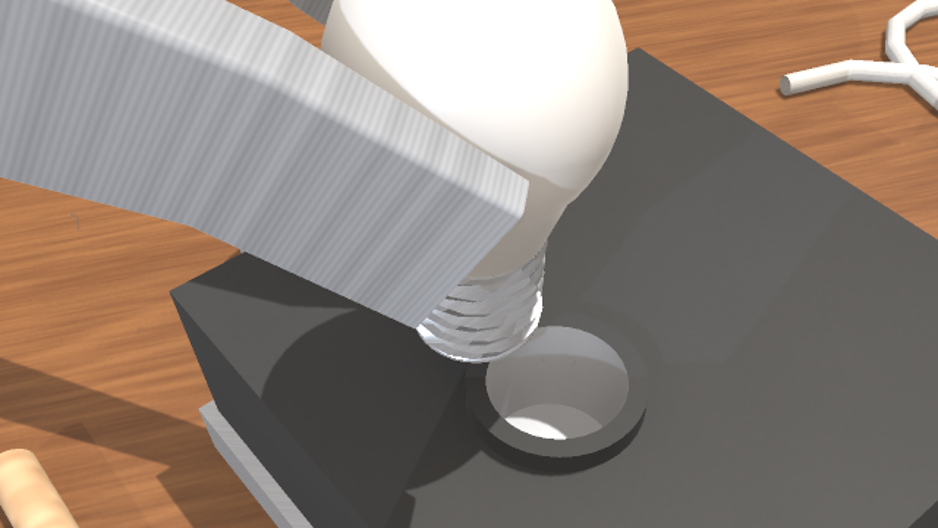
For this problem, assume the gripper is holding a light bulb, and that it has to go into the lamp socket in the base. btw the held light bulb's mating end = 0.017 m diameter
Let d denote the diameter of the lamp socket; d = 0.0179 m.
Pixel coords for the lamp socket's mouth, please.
[557, 380]
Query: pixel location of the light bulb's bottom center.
[476, 313]
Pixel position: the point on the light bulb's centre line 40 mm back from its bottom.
[474, 43]
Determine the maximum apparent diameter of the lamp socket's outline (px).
142 px
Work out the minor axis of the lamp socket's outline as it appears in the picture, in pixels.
112 px
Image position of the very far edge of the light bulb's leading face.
[478, 267]
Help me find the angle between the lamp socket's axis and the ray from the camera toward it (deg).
38°
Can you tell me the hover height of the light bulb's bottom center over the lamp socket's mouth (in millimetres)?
2.3 mm
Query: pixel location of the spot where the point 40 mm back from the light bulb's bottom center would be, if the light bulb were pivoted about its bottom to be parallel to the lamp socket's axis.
[468, 26]
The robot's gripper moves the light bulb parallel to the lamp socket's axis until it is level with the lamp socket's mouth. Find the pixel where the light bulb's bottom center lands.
[476, 325]
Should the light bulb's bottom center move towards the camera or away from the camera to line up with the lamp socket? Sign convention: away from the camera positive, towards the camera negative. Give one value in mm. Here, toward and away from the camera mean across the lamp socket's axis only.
-8.8
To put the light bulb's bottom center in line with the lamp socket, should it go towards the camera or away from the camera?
towards
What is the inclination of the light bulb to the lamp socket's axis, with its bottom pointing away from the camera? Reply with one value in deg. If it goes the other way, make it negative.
4
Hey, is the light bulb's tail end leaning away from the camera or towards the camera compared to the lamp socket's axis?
towards
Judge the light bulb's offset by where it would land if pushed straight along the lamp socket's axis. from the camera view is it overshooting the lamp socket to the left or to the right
to the left
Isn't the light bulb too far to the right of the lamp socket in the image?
No
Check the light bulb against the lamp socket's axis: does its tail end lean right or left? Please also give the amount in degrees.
right, 1°
